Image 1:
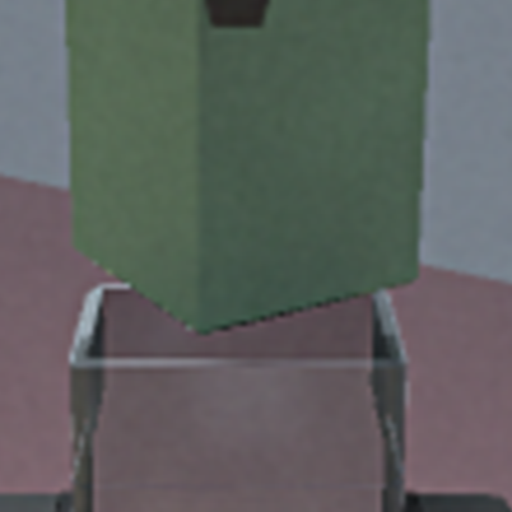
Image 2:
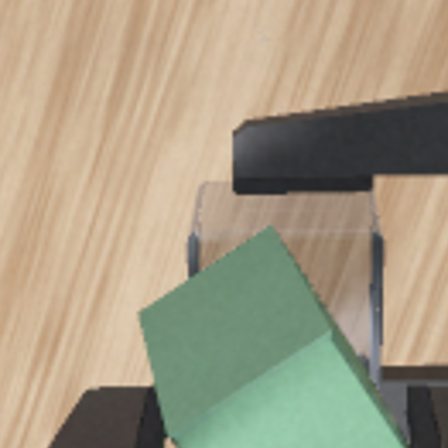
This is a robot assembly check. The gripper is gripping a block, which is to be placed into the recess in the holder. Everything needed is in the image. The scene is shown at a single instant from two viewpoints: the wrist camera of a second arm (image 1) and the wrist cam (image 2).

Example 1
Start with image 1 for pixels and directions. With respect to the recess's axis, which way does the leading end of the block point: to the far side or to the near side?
far side
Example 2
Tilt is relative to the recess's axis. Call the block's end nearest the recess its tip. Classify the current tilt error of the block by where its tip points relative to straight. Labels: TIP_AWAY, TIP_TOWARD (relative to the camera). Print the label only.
TIP_AWAY
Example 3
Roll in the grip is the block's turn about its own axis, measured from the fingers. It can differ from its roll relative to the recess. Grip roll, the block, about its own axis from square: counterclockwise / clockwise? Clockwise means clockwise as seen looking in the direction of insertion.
counterclockwise
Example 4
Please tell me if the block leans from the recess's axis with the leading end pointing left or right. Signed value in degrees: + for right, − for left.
0
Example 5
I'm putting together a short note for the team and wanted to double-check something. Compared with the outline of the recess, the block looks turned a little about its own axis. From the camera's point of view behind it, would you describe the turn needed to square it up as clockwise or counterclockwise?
Clockwise
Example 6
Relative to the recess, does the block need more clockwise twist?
Yes.
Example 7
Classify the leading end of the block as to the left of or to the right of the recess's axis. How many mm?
0.4 mm right
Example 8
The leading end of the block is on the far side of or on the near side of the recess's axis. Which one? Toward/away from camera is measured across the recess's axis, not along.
far side
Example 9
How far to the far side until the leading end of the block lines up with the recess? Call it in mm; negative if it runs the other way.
-5.0
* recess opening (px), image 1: [237, 320]
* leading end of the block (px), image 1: [242, 269]
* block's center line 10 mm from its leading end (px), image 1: [243, 150]
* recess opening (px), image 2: [285, 323]
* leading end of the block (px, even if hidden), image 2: [246, 329]
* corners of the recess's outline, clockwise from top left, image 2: [196, 240], [374, 239], [371, 404], [200, 404]
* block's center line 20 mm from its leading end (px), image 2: [270, 387]
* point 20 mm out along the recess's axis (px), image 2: [285, 382]
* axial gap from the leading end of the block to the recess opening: 3.0 mm
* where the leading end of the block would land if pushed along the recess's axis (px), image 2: [246, 321]
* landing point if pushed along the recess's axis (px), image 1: [242, 305]
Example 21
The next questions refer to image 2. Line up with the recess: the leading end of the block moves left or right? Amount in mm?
5.0 mm right
